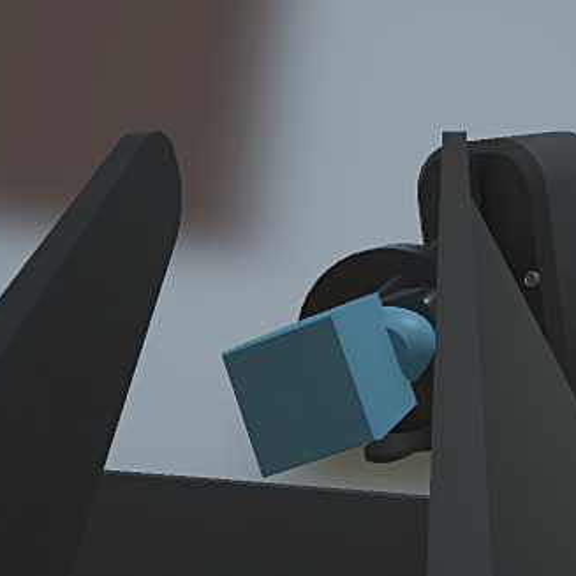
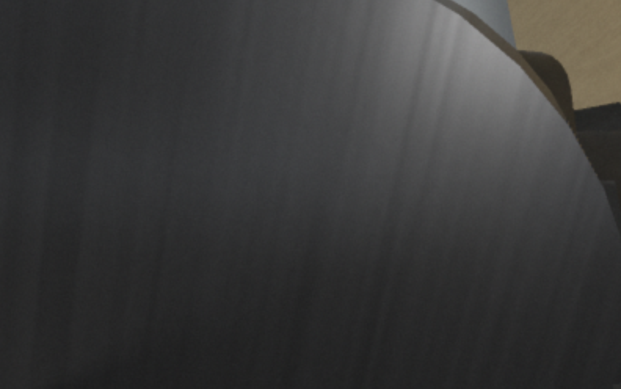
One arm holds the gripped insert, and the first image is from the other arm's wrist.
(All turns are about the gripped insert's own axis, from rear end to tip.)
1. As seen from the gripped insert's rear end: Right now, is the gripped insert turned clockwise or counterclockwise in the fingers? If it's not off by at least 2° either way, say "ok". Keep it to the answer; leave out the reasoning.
Clockwise
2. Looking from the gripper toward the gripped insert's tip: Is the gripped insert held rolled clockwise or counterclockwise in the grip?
Clockwise
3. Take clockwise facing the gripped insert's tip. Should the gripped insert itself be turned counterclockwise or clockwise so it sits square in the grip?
Clockwise
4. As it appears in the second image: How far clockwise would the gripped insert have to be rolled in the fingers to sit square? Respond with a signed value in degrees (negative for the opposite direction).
-15
